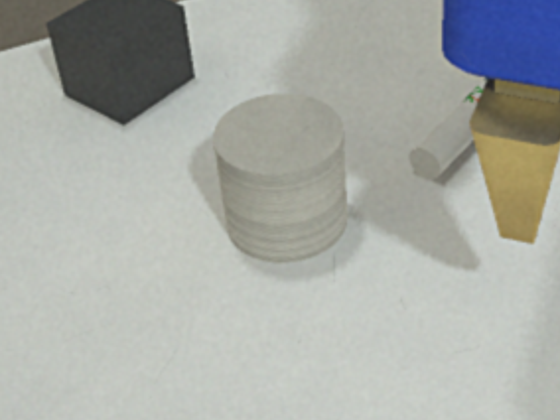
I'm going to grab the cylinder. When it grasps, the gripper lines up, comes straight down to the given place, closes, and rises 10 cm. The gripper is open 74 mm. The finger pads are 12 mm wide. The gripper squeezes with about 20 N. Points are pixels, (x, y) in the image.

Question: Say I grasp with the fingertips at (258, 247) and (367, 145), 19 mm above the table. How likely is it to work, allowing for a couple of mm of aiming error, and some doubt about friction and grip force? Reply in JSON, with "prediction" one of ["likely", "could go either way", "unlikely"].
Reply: {"prediction": "could go either way"}
